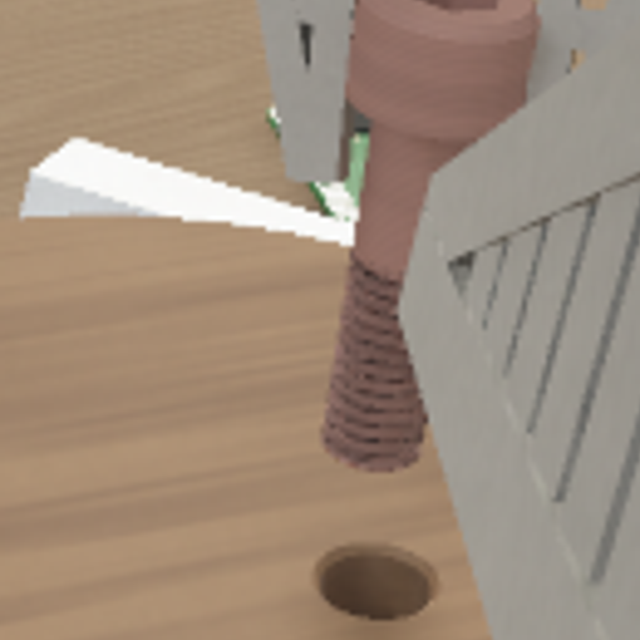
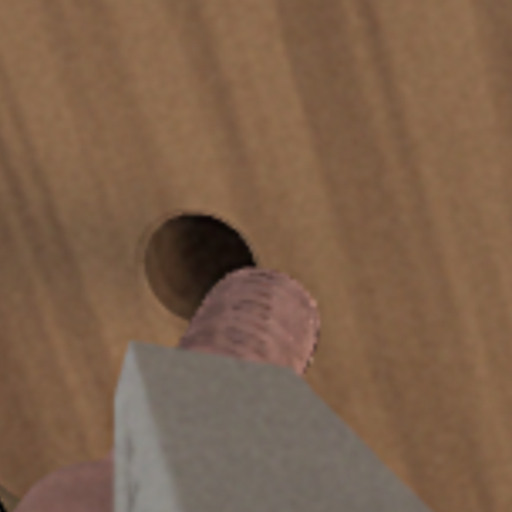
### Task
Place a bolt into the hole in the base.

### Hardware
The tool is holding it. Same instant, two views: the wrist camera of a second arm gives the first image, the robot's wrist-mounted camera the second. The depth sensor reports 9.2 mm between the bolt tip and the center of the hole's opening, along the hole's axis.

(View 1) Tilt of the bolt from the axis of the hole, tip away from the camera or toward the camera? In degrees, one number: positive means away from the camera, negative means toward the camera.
-2
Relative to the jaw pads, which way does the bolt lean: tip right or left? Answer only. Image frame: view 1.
left
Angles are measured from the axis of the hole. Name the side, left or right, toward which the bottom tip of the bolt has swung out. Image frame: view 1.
left
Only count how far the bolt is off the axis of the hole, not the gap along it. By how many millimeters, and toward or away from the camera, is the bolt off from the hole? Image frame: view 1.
8.5 mm away from the camera.
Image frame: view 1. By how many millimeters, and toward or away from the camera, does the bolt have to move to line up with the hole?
8.5 mm toward the camera.
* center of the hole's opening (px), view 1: (376, 580)
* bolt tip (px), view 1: (370, 446)
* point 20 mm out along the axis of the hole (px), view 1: (398, 398)
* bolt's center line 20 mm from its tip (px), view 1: (405, 252)
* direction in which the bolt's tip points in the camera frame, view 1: [-0.12, 0.73, 0.68]
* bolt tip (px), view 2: (263, 319)
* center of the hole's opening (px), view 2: (196, 272)
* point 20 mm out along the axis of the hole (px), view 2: (117, 365)
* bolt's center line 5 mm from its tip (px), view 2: (248, 347)
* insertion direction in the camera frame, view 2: [0.35, -0.39, 0.85]
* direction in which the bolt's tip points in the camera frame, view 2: [0.32, -0.45, 0.83]
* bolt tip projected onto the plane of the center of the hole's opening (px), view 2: (291, 278)
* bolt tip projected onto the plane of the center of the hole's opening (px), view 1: (361, 527)
